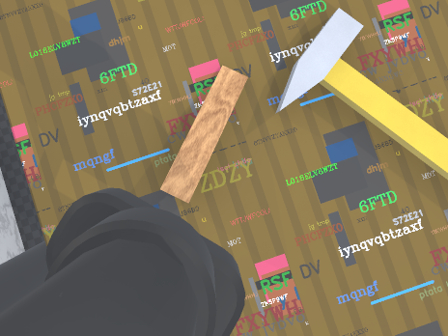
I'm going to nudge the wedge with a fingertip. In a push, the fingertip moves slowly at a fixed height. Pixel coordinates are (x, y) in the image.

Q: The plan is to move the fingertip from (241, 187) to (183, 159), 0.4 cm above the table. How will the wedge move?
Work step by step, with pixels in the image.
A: In the image, it goes mostly left.
The center of mass is at (198, 148).
The push's line passes below the center of mass.
Pushing left, below the center of mass, turns it clockwise.
Answer: It slides, and turns clockwise by about 25° (seen from above).
